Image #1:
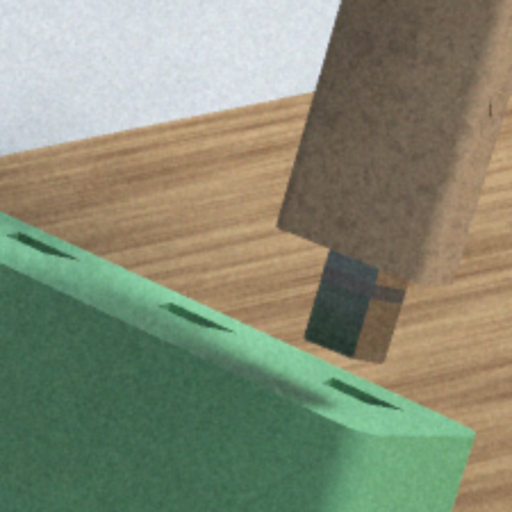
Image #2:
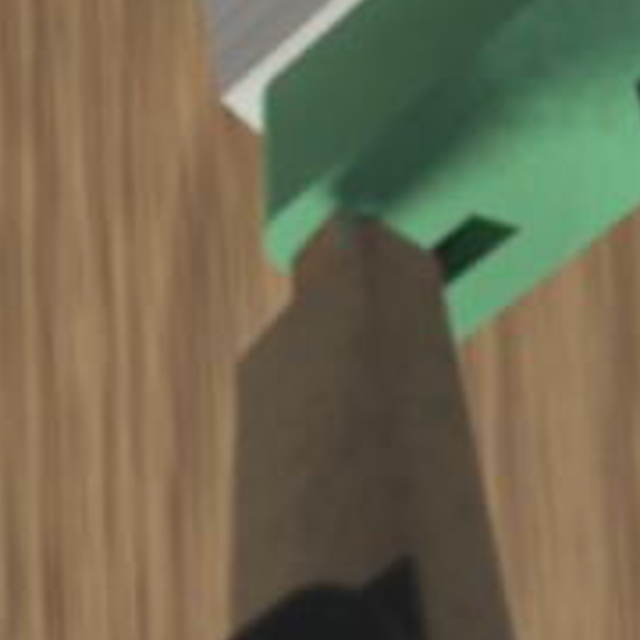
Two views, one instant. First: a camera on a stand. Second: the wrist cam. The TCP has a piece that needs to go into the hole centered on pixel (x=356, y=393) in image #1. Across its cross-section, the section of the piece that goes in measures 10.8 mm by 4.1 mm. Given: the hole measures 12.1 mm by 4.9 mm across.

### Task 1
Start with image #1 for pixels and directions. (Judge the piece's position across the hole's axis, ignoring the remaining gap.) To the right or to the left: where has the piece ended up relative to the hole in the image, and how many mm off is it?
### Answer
To the left, 4 mm
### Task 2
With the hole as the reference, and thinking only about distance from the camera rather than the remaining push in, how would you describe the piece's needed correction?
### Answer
Further from the camera
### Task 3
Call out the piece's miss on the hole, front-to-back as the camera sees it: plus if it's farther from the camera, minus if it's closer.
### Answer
-15 mm
